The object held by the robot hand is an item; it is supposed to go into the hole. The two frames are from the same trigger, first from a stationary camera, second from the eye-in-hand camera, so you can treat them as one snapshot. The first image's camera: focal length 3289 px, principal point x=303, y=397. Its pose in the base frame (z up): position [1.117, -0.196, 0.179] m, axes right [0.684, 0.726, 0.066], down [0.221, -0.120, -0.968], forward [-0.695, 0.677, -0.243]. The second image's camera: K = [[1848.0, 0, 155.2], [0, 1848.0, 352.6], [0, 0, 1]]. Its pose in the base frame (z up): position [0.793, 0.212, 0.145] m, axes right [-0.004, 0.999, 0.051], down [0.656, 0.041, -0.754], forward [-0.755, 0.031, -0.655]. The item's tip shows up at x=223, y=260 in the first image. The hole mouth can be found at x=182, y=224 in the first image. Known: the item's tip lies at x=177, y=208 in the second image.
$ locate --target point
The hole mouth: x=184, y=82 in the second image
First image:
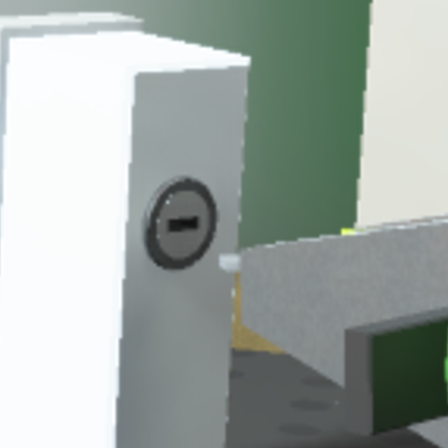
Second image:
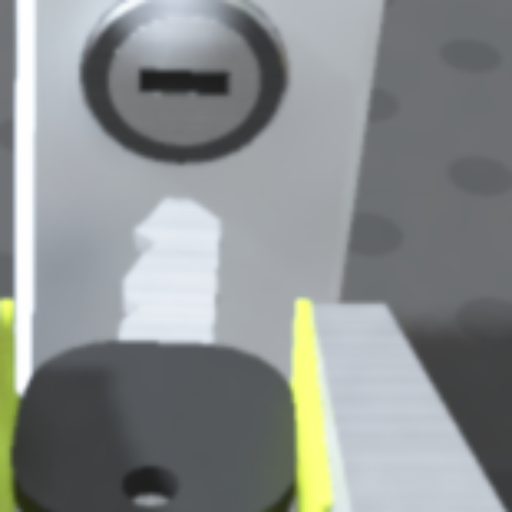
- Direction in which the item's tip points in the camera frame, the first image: [-0.64, -0.18, 0.74]
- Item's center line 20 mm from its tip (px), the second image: x=164, y=354
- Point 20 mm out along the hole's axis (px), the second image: x=186, y=218
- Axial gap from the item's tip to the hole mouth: 12.6 mm
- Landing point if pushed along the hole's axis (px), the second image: x=176, y=124
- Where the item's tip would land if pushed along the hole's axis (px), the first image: x=180, y=247
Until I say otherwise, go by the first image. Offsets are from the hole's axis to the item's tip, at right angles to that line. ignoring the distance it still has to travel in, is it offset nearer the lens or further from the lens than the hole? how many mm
further from the lens, 0.9 mm
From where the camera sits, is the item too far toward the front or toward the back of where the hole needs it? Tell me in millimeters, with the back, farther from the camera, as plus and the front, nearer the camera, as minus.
+0.9 mm
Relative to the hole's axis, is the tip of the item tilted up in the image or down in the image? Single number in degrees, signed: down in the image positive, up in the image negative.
2
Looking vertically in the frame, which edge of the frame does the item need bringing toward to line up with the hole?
The top edge
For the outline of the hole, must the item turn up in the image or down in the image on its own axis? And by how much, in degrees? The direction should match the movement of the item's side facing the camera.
3 degrees up
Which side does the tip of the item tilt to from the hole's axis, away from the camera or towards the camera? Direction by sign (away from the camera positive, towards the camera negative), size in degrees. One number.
4
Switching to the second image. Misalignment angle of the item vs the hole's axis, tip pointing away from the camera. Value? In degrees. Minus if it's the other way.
3
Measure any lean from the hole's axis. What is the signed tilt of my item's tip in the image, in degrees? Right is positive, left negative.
3°
